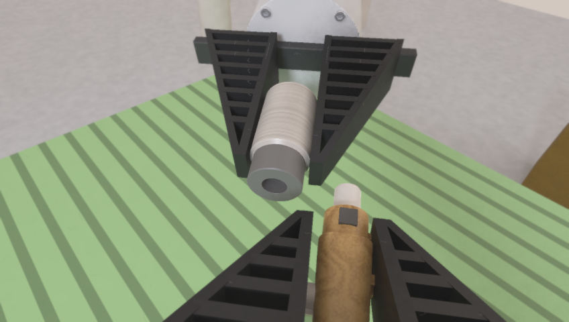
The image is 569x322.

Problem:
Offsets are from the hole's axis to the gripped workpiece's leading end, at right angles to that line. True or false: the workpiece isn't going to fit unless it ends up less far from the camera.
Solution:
False

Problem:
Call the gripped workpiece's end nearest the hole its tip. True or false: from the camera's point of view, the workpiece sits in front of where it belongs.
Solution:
True

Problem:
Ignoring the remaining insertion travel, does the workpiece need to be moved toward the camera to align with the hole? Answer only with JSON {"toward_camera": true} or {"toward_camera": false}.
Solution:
{"toward_camera": false}

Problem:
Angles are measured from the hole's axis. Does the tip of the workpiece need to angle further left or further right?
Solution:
Further left

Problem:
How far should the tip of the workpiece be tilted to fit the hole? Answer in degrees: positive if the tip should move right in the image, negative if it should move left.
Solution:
-2°

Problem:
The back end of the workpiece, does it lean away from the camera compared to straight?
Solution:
No

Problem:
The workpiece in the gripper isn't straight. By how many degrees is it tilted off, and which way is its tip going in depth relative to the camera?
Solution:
2°, tip away from the camera

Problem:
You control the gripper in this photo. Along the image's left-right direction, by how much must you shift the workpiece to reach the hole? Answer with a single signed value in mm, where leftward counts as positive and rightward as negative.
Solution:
+23.9 mm
